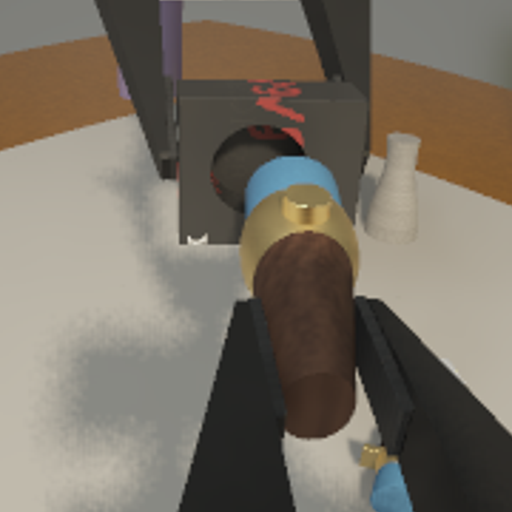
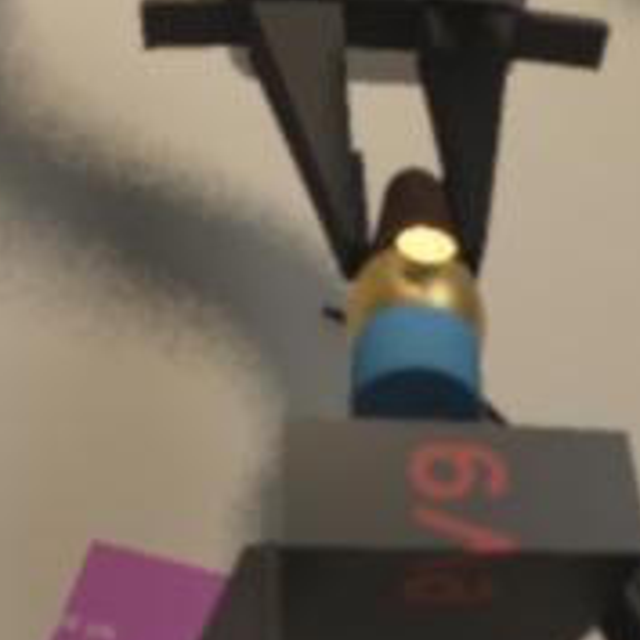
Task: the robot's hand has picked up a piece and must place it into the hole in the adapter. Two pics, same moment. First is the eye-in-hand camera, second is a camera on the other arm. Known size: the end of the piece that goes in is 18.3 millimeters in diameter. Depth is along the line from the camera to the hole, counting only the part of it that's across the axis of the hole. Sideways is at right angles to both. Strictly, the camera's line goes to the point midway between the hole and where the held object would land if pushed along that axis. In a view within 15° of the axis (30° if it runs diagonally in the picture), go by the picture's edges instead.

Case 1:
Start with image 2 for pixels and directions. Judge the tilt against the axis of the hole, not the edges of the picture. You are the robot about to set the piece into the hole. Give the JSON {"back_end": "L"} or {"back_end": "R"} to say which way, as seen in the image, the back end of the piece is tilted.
{"back_end": "R"}

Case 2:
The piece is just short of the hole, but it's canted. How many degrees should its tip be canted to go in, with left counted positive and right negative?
-3.5°

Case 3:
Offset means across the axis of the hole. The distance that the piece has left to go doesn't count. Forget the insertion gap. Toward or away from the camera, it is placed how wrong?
Too much toward the camera

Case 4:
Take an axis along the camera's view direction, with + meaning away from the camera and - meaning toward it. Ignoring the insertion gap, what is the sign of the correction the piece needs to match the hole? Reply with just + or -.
+

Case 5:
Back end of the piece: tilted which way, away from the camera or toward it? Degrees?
Away from the camera, 8.6°

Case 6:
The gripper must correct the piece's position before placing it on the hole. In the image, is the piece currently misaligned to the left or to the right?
To the left
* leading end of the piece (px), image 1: [291, 194]
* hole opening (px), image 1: [259, 171]
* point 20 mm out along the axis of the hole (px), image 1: [273, 211]
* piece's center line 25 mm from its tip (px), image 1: [301, 272]
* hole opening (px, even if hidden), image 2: [459, 497]
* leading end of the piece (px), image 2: [416, 415]
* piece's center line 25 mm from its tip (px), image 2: [415, 300]
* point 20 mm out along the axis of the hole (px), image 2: [445, 374]
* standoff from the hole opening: 12.6 mm
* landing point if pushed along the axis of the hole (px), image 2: [423, 495]
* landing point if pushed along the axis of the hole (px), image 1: [281, 170]
